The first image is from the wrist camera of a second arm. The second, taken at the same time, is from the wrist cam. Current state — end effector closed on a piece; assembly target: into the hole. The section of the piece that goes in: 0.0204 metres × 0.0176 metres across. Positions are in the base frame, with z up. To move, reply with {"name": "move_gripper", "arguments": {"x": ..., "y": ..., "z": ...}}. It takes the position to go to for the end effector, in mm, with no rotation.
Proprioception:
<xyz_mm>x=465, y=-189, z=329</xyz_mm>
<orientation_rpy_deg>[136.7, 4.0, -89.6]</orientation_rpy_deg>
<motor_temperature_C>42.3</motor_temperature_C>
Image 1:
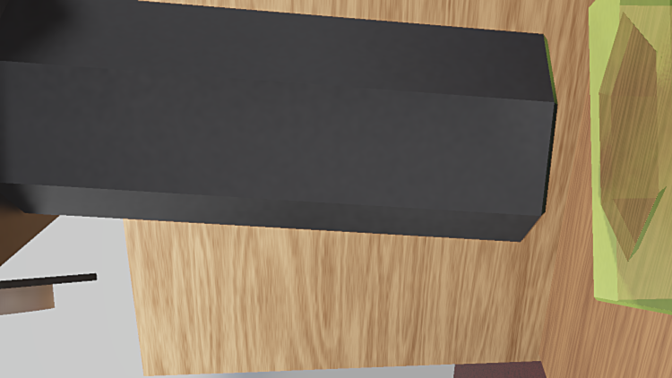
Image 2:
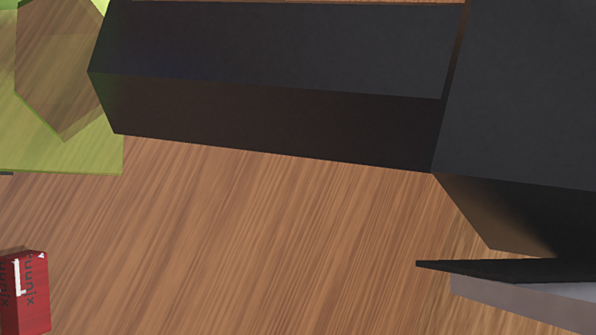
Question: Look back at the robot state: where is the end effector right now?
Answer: x=465, y=-189, z=329
